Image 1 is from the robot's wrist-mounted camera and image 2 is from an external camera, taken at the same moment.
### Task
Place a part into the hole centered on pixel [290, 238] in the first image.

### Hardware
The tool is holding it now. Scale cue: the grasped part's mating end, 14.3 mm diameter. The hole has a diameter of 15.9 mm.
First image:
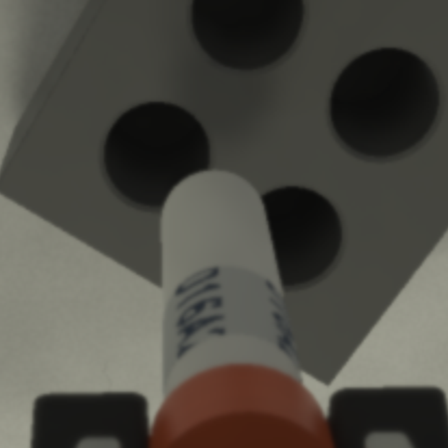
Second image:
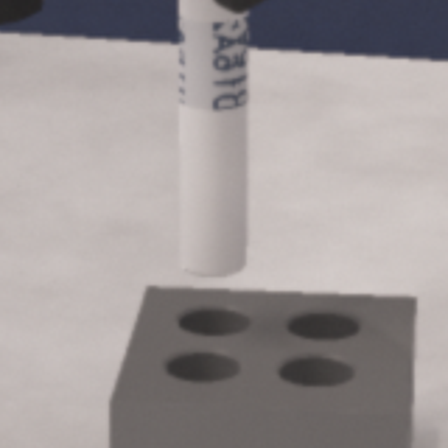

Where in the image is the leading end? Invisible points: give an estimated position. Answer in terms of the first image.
[213, 218]

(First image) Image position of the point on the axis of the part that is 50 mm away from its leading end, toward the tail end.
[230, 371]

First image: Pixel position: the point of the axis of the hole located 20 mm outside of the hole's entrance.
[302, 286]

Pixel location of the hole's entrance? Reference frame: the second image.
[203, 364]

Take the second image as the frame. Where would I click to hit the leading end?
[213, 266]

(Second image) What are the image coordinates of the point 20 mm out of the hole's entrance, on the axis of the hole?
[203, 277]

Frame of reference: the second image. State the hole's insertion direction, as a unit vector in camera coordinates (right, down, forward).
[0.00, 0.93, 0.37]

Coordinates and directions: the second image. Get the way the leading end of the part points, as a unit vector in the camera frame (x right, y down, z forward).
[0.00, 0.93, 0.37]

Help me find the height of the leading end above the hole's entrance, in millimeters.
16.4 mm

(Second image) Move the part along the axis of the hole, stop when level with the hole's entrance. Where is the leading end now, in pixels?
[213, 336]

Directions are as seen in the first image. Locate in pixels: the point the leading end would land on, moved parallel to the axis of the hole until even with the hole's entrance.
[209, 183]

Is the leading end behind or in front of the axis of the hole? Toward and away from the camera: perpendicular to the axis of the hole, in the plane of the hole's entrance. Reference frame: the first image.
in front

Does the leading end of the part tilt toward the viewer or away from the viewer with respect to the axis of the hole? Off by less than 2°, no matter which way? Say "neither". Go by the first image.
neither

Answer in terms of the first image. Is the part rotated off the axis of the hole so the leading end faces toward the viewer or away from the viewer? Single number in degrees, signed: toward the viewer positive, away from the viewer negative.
0

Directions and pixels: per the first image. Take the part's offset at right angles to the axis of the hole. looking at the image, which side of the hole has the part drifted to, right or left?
left

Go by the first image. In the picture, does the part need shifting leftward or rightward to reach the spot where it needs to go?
It needs shifting rightward.

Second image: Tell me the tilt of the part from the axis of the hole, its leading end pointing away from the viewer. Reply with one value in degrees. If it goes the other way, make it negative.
0

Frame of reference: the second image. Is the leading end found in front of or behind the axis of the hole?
behind

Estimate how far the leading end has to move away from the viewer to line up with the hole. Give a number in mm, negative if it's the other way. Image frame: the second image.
-15.1
